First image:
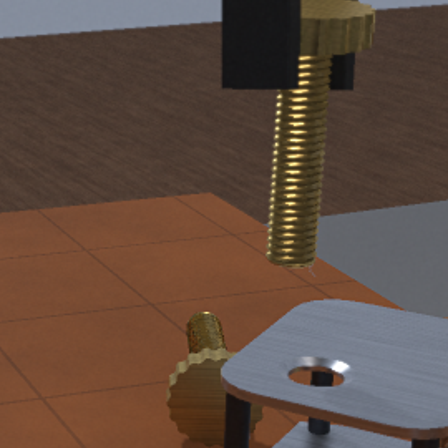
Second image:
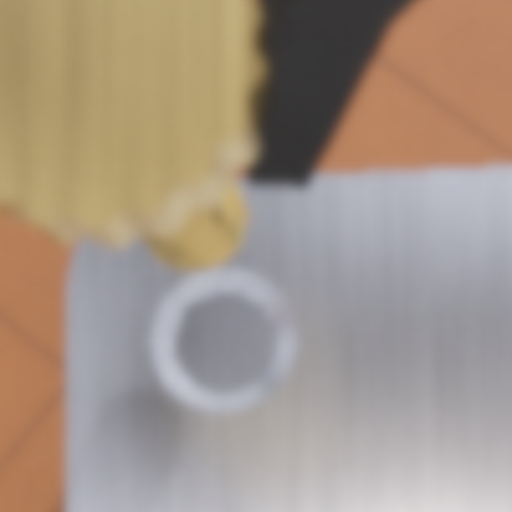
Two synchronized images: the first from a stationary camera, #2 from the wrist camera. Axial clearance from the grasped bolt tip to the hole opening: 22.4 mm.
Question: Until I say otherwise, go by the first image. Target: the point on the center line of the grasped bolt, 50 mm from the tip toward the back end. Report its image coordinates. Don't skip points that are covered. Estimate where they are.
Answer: [309, 10]
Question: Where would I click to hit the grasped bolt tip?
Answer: [290, 259]
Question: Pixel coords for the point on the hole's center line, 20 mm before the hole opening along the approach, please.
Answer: [322, 277]
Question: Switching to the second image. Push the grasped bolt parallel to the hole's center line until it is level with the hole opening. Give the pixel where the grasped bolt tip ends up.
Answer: [222, 276]
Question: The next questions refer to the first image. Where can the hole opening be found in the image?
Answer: [316, 371]
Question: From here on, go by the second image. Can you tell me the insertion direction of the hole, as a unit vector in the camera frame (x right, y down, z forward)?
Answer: [0.15, 0.15, 0.98]
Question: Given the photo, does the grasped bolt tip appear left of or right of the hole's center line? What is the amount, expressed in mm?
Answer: 0 mm
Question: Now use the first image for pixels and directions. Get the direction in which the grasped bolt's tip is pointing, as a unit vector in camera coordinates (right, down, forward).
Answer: [0.00, 0.95, 0.31]
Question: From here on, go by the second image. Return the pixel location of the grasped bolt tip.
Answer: [196, 223]
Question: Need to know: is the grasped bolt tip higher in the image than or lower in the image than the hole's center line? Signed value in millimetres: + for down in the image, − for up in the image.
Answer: -7
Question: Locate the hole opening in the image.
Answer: [223, 339]
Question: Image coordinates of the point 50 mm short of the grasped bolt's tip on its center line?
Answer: [91, 61]
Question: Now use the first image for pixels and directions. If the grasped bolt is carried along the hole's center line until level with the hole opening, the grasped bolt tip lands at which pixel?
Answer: [284, 364]
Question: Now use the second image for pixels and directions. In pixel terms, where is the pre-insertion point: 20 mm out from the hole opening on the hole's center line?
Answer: [200, 298]
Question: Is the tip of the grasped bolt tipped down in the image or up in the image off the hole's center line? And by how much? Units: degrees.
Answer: Up, 1°
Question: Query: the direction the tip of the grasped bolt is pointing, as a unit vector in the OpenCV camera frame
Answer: [0.17, 0.13, 0.98]
